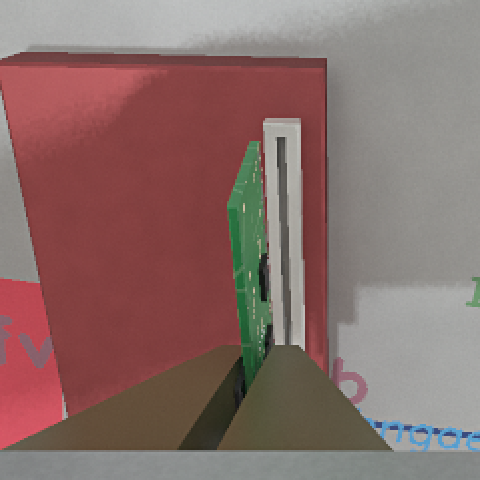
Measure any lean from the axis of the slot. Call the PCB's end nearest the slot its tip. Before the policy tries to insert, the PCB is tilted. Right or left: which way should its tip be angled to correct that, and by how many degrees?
Right, 2 degrees

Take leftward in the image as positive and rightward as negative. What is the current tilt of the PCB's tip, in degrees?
2°

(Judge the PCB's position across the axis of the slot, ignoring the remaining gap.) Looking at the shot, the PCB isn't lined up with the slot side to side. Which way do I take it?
Right

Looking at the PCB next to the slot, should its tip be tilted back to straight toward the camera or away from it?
Its tip should be tilted back away from the camera.

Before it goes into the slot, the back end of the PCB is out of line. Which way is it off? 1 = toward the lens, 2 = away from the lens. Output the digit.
2

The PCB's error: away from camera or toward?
Toward the camera.
